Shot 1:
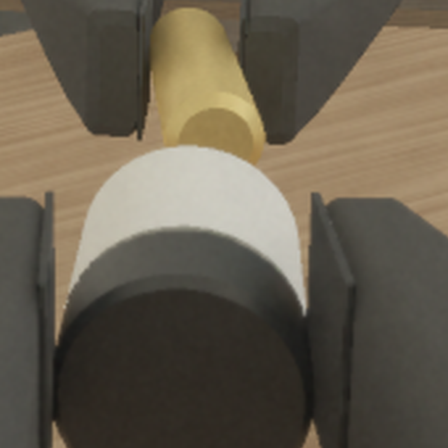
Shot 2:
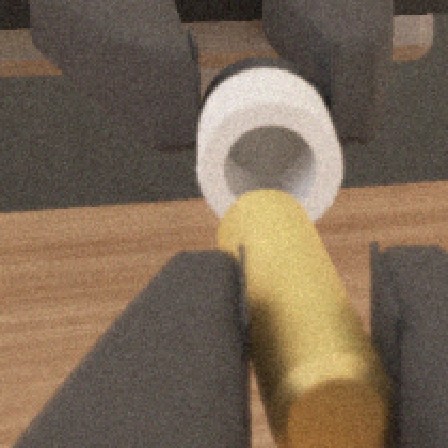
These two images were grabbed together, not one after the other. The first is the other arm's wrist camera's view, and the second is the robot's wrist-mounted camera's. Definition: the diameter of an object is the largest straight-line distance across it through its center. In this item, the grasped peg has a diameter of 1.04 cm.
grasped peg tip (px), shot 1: (215, 143)
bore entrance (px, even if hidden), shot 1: (190, 245)
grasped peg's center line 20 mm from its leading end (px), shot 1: (198, 85)
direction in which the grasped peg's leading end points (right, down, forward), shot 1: [0.01, 0.21, -0.98]
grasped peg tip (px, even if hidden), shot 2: (263, 229)
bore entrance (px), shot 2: (270, 169)
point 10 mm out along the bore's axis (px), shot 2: (274, 196)
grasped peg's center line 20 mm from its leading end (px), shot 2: (295, 315)
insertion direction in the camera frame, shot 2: [0.00, -0.20, 0.98]
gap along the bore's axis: 22.5 mm
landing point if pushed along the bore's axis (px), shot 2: (255, 164)
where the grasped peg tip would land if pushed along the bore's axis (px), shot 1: (213, 238)

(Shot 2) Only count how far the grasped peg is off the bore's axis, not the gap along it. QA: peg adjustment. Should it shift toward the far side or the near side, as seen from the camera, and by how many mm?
Far side, 1.0 mm

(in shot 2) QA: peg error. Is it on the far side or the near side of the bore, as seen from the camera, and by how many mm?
Near side, 1.0 mm

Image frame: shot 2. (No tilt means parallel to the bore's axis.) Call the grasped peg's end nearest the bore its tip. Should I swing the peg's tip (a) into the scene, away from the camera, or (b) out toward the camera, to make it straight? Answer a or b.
a

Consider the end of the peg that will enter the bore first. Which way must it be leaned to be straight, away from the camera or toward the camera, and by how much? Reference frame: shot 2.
Away from the camera, 2°

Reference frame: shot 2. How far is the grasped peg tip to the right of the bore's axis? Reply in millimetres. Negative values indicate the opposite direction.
-1.9

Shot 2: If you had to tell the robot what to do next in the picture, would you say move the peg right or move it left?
I'd say move it right.

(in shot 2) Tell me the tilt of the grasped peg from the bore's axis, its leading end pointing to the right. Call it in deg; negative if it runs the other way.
-6

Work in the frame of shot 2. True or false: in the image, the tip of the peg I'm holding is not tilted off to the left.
False

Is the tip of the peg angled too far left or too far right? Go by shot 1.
Too far right

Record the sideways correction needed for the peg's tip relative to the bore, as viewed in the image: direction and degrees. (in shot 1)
Left, 6°
